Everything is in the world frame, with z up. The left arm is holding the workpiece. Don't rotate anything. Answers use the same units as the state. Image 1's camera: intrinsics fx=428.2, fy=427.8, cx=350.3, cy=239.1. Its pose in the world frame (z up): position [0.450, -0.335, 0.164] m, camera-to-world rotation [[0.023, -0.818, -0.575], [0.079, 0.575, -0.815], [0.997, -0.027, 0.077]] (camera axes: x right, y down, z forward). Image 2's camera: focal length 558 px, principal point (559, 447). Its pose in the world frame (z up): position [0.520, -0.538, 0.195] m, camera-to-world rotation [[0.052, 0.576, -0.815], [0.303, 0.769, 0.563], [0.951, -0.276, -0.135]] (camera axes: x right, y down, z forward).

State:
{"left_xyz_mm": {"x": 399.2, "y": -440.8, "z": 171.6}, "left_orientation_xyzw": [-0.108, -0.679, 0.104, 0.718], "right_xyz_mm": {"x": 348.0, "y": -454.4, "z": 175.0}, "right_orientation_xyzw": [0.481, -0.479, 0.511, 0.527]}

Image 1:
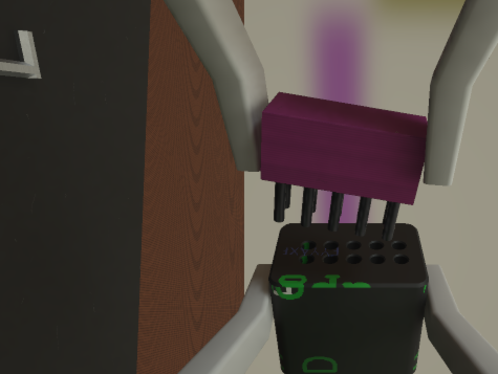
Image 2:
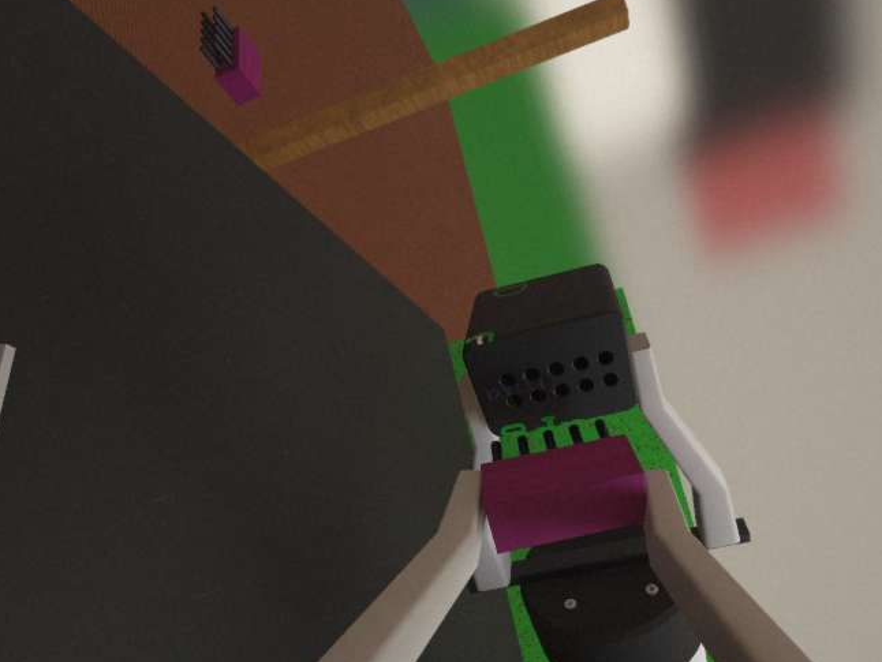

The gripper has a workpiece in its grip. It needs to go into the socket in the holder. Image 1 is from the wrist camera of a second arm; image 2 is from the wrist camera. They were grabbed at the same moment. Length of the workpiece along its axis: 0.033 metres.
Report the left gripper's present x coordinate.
399.2 mm
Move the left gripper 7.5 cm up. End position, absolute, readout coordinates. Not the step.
{"x": 399.2, "y": -440.8, "z": 246.6}
